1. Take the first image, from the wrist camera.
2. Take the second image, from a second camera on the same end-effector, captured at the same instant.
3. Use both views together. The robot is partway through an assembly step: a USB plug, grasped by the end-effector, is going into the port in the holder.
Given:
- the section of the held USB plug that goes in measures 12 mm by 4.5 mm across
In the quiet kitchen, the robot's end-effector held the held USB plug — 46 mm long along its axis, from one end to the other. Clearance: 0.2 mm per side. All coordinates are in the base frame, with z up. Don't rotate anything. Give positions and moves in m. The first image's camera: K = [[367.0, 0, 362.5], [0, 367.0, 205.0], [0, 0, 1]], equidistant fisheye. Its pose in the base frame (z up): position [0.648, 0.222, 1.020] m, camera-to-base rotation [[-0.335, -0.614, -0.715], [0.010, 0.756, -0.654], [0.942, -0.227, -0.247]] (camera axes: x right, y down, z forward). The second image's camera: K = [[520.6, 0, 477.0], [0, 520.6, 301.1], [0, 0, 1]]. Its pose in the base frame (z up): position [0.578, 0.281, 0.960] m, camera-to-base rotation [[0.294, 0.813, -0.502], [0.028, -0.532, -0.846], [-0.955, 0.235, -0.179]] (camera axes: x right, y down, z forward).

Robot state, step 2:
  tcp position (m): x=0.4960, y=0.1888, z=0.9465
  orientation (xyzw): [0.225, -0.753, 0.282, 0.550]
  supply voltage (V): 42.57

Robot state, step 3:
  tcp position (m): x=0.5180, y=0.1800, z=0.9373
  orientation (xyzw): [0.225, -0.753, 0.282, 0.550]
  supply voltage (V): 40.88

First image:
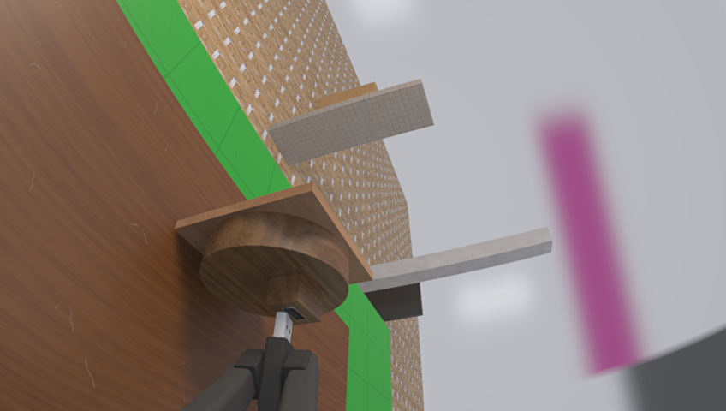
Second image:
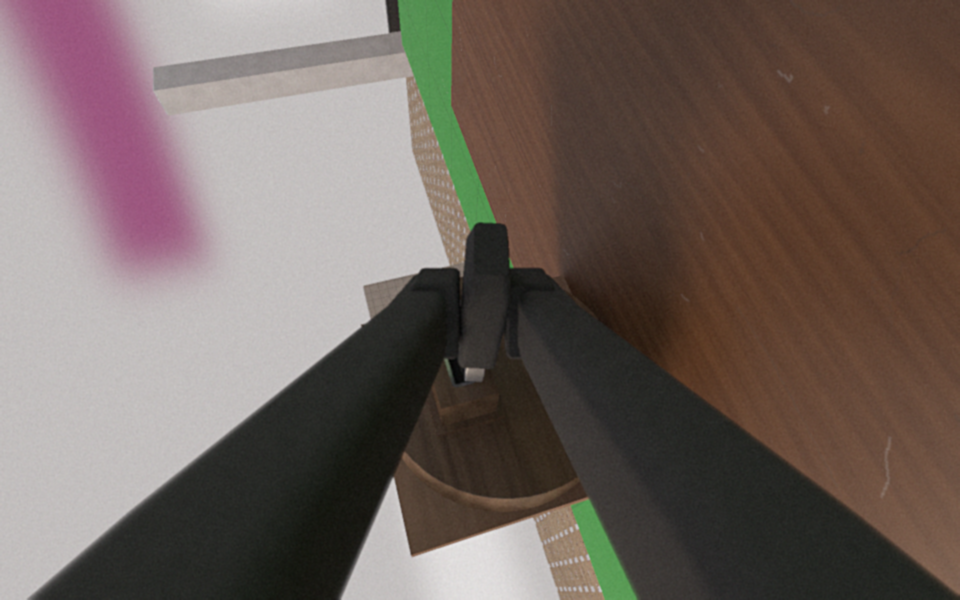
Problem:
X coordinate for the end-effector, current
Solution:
0.5180 m
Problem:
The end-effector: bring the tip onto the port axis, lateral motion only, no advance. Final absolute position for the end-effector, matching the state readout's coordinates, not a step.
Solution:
x=0.5164, y=0.1800, z=0.9411
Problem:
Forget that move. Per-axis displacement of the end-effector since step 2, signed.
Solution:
x=0.0220, y=-0.0088, z=-0.0092
